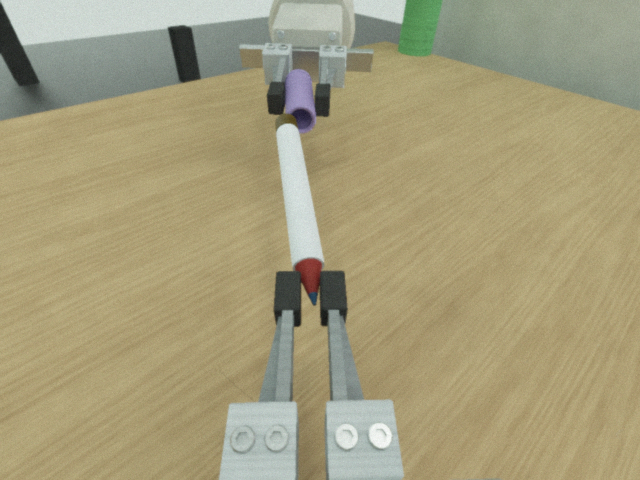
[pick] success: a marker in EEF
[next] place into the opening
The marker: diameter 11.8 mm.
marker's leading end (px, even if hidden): (285, 122)
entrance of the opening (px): (300, 120)
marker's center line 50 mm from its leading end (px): (295, 181)
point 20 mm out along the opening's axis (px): (302, 141)
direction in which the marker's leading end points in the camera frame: [-0.15, -0.76, 0.64]
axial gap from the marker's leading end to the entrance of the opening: 0.5 mm
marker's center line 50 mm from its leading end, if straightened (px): (286, 181)
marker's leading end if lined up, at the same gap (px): (300, 121)
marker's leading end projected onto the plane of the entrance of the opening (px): (285, 121)

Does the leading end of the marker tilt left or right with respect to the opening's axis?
left
